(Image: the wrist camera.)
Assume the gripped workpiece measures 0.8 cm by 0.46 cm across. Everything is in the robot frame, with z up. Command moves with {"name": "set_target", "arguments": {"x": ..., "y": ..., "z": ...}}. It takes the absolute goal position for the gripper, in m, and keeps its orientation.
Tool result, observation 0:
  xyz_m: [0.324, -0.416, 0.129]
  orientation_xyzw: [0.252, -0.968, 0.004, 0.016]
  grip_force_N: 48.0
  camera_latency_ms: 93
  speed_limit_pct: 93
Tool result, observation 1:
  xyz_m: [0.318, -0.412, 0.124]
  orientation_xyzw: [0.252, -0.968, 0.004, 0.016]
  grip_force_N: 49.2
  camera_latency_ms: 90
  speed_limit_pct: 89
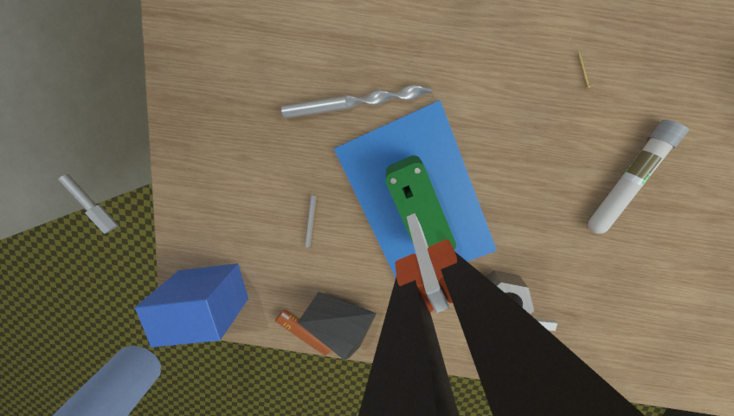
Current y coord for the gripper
-0.412 m
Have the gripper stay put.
{"name": "set_target", "arguments": {"x": 0.318, "y": -0.412, "z": 0.124}}
